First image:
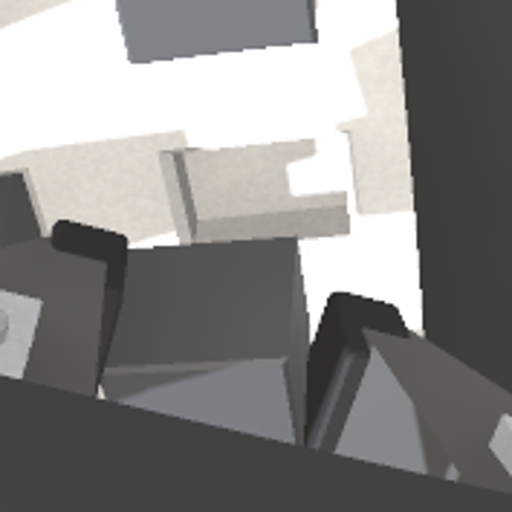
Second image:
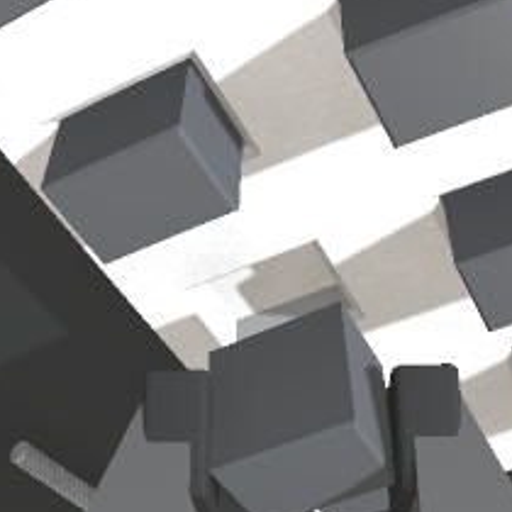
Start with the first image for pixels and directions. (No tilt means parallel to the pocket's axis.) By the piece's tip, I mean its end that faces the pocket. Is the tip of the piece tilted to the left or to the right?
The tip is tilted to the right.
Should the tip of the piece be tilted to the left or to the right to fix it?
The tip should be tilted to the left.
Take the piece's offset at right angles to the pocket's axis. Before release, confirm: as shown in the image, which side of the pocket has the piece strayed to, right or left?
Left
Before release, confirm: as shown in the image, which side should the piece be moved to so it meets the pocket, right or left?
Right
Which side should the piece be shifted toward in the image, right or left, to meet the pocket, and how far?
Right, 4.4 mm
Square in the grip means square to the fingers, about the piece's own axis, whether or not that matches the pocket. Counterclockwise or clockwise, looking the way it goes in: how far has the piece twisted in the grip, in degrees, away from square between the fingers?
counterclockwise, 25 degrees
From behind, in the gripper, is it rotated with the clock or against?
against
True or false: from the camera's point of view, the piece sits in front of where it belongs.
False
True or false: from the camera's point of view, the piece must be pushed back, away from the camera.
False
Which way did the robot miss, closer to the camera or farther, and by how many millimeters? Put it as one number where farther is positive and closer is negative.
+3.0 mm
